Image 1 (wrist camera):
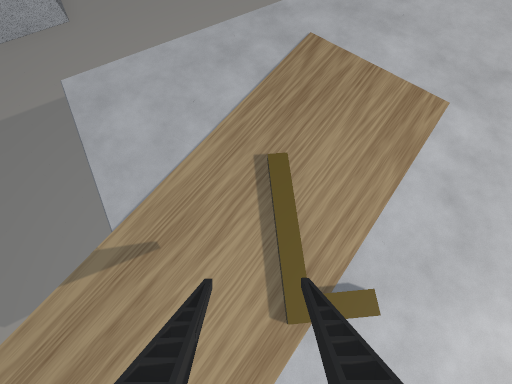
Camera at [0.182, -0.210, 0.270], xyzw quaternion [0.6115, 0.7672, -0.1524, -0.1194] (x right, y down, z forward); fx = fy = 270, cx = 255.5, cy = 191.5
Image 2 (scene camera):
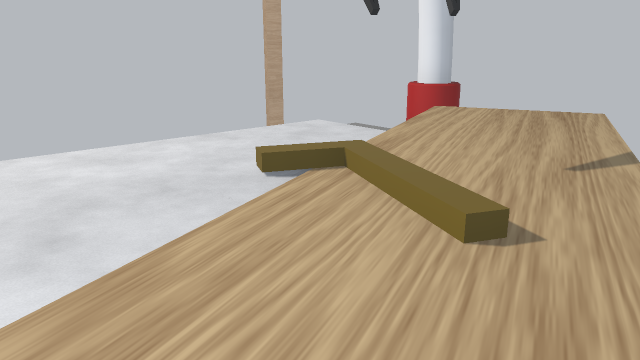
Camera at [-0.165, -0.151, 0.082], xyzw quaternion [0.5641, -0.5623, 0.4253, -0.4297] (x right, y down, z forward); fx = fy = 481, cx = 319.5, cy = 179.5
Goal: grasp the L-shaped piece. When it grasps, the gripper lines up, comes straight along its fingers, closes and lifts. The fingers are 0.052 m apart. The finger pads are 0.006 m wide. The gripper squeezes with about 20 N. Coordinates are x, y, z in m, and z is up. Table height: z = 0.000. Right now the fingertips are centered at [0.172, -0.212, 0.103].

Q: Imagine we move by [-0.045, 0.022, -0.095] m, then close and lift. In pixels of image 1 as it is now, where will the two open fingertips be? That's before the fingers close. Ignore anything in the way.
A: [262, 247] and [316, 247]

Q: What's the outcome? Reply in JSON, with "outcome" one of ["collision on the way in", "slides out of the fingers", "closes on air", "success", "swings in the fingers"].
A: {"outcome": "success"}

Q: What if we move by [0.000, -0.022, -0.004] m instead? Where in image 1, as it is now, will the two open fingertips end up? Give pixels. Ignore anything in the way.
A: [179, 275] and [264, 274]

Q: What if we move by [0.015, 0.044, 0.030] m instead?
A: [287, 335] and [403, 334]

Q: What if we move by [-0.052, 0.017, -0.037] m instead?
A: [259, 223] and [326, 222]

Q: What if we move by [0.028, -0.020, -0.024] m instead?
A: [176, 323] and [257, 322]
